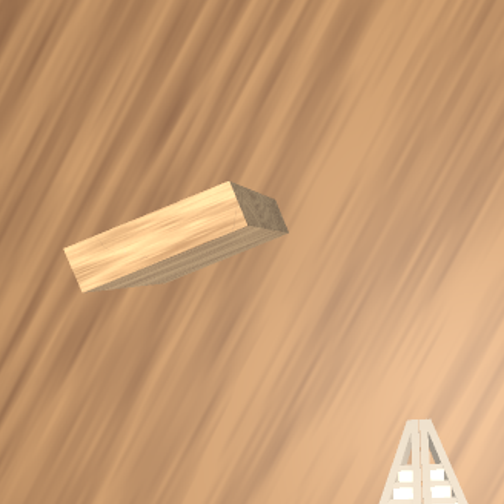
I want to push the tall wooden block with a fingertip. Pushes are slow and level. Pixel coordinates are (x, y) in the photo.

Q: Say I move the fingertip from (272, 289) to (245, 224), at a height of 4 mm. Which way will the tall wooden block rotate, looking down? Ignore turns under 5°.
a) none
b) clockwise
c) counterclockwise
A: c
